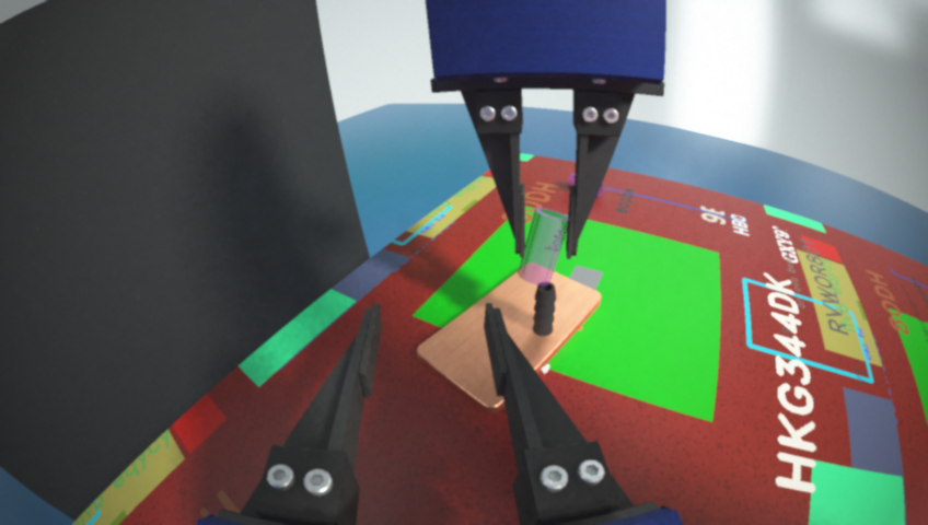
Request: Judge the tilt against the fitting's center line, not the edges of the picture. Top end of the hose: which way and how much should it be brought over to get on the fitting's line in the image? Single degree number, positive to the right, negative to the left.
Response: -14°

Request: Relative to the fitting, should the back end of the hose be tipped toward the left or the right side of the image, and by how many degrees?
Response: Toward the left side, 14 degrees

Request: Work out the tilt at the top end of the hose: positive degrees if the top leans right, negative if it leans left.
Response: +14°

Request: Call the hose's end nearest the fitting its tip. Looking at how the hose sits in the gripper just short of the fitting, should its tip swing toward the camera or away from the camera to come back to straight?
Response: Its tip should swing 15° away from the camera.

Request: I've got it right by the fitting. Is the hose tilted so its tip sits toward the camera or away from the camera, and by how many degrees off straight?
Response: Tip toward the camera, 15°

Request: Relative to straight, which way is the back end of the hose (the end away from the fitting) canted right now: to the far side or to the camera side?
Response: Far side

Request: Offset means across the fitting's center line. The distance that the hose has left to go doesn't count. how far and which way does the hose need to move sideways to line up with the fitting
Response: 6 mm right

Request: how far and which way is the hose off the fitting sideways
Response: 6 mm left

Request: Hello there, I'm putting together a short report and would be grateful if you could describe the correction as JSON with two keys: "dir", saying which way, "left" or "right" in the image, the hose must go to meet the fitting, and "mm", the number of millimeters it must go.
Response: {"dir": "right", "mm": 6}
